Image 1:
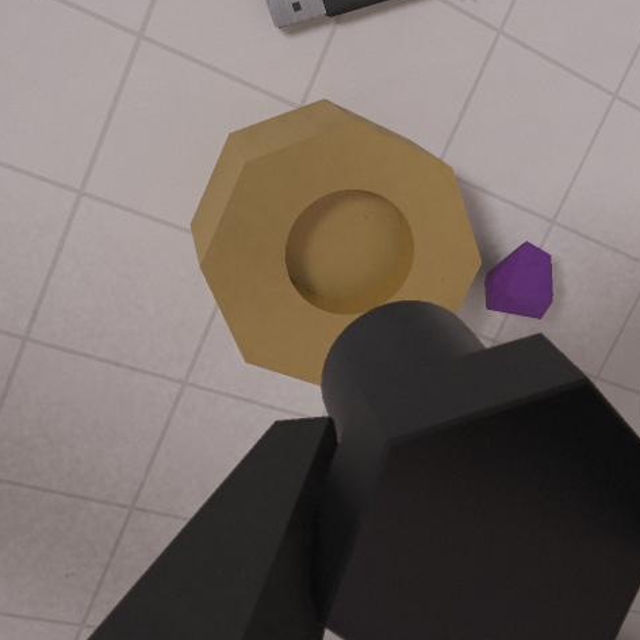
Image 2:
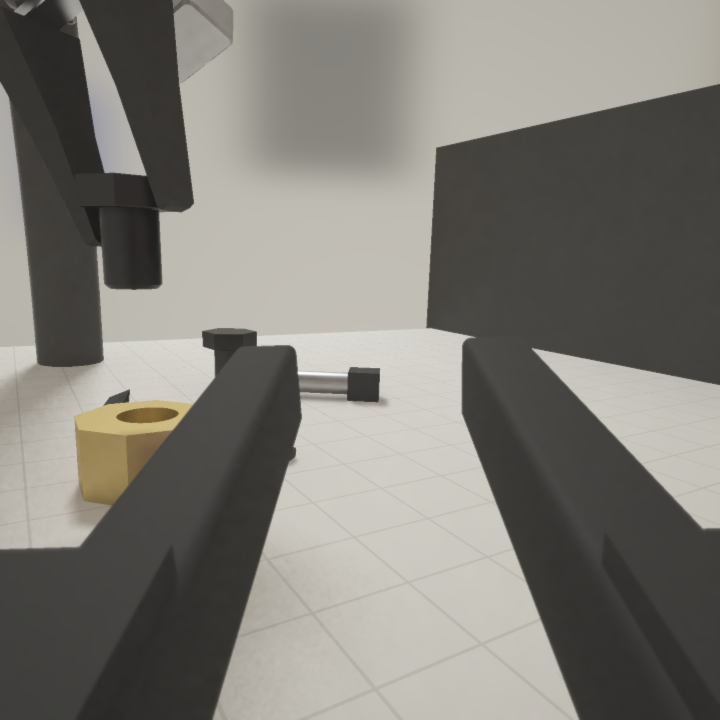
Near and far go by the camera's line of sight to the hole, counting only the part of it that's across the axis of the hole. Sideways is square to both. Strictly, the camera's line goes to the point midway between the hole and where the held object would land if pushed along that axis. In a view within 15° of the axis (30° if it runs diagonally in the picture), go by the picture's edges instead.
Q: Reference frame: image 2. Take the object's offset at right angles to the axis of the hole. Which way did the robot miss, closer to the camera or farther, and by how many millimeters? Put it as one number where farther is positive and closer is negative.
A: +4.2 mm

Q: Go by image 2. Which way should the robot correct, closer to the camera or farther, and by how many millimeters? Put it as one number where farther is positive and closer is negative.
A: -4.2 mm

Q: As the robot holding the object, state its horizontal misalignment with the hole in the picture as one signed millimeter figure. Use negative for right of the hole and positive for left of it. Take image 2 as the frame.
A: +3.8 mm

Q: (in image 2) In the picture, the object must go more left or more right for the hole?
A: More right

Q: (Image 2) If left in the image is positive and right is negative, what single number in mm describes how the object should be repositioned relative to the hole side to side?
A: -3.8 mm
